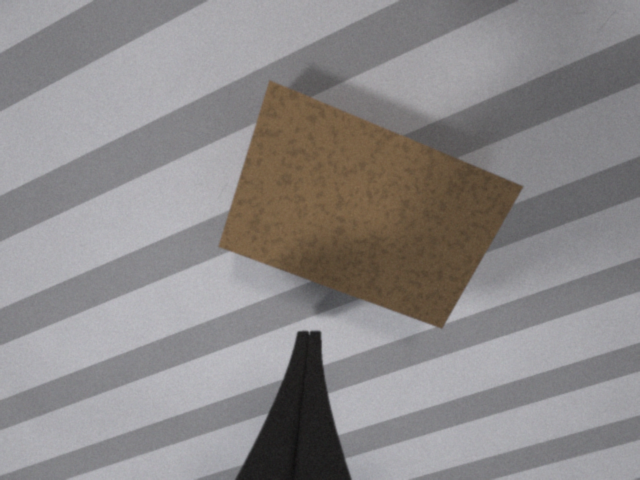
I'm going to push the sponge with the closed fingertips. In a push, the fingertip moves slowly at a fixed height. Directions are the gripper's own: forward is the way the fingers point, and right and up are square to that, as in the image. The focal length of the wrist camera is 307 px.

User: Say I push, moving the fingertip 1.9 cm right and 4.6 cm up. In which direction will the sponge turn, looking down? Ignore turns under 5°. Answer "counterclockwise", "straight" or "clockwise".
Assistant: straight

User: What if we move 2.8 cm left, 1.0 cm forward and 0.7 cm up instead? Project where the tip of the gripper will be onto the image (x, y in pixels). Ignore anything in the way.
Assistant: (251, 311)

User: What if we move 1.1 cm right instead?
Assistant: (334, 335)

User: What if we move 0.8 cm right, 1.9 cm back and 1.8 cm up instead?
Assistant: (326, 323)
